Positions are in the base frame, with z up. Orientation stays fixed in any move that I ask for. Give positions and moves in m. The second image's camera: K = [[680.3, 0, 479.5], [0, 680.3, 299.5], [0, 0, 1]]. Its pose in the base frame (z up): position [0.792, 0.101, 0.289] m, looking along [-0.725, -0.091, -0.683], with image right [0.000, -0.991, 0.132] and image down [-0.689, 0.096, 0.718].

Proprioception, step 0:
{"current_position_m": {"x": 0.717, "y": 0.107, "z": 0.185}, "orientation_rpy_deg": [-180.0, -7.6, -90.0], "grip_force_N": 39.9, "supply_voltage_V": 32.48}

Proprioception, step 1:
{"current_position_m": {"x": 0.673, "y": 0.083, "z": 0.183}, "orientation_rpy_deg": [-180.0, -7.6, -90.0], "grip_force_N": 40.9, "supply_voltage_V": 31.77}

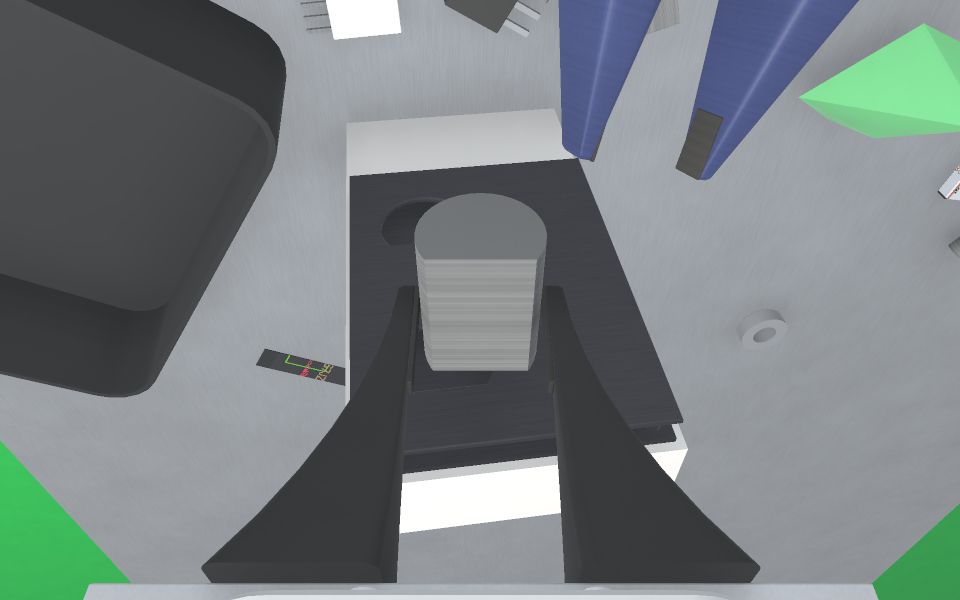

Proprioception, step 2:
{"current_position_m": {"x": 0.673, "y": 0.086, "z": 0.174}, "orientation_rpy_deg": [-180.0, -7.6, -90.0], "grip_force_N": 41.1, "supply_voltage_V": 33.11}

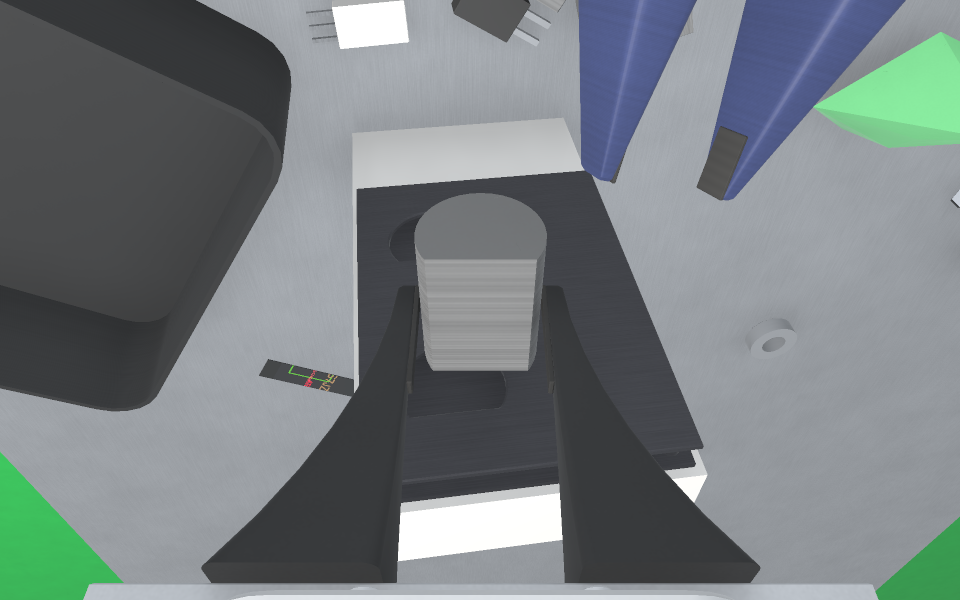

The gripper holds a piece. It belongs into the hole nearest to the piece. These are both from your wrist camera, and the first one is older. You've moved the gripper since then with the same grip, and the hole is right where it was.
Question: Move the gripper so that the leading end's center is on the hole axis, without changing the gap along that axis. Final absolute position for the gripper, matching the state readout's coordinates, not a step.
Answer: {"x": 0.673, "y": 0.094, "z": 0.173}
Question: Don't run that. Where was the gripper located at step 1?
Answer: {"x": 0.673, "y": 0.083, "z": 0.183}
